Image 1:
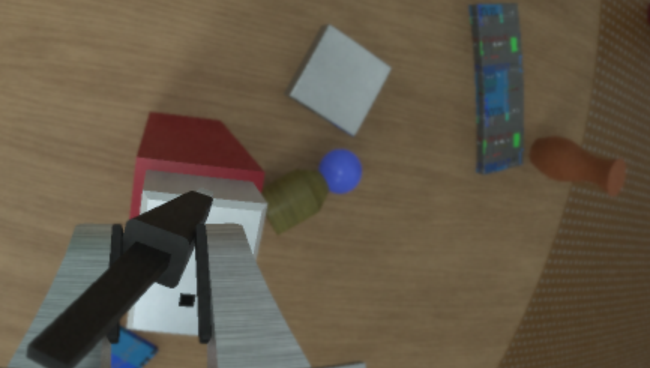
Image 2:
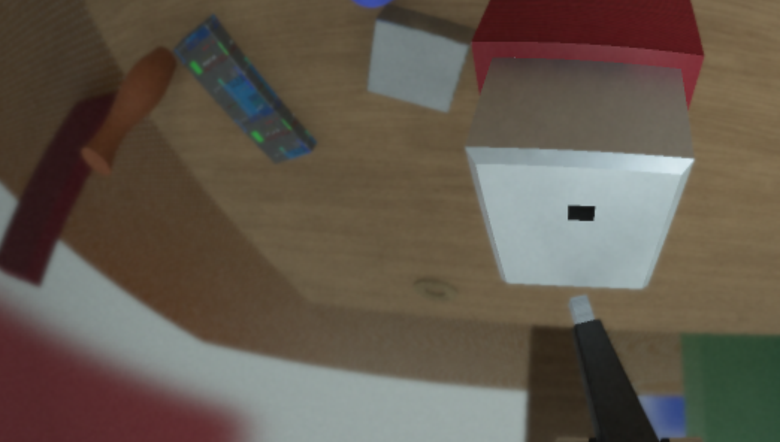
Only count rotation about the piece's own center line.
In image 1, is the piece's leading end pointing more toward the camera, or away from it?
Away
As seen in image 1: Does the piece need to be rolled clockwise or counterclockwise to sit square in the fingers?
Counterclockwise
